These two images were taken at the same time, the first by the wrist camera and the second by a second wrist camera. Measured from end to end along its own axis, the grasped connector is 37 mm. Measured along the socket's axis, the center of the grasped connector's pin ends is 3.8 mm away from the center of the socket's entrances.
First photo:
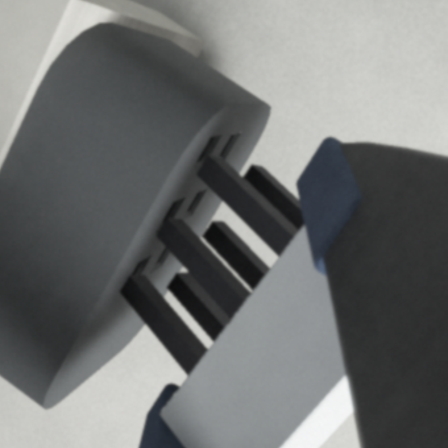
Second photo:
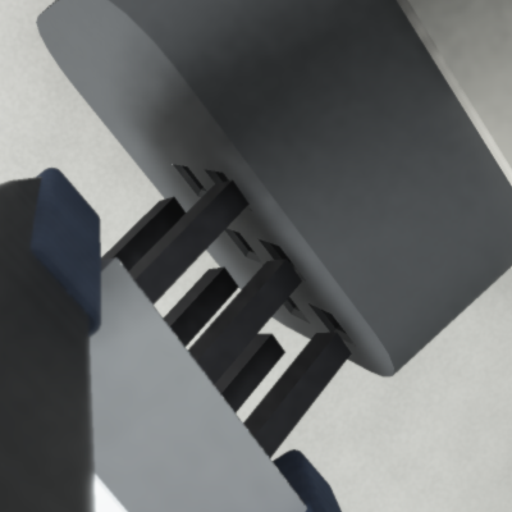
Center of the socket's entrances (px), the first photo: x=183, y=209
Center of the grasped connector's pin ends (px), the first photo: x=191, y=228
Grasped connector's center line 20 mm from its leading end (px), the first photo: x=271, y=312
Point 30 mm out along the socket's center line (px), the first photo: x=328, y=308
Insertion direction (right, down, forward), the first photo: [-0.82, -0.56, 0.10]
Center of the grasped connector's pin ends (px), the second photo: x=252, y=274
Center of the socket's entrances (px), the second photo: x=261, y=252
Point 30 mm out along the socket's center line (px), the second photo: x=97, y=401
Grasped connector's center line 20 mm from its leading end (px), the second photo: x=157, y=381
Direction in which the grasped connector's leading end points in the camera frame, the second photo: [0.66, -0.65, 0.38]
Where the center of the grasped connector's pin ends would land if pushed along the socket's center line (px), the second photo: x=273, y=255
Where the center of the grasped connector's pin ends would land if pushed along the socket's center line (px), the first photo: x=173, y=215

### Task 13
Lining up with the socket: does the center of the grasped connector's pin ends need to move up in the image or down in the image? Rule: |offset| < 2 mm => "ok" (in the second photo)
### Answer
ok

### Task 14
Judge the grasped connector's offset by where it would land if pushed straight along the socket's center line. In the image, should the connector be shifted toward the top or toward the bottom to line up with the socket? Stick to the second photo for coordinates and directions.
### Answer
Toward the top

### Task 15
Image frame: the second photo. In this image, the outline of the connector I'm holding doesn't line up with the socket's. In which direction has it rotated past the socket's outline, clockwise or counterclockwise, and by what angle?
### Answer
Counterclockwise, 2°.

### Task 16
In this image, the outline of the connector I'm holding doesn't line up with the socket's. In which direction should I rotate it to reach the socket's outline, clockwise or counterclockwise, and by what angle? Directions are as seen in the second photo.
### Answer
Clockwise, 2°.

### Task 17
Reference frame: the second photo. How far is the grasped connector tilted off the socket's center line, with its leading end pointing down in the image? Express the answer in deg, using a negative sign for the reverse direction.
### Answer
-5

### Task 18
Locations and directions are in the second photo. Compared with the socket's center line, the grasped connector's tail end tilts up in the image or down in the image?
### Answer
Down

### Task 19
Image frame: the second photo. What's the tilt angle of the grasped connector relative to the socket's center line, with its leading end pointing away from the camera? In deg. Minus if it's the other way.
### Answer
21

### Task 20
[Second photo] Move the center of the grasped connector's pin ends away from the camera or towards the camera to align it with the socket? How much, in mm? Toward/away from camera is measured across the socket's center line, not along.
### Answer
4.1 mm away

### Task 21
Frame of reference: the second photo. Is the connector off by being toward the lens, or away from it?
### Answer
Toward the lens, 4.1 mm.
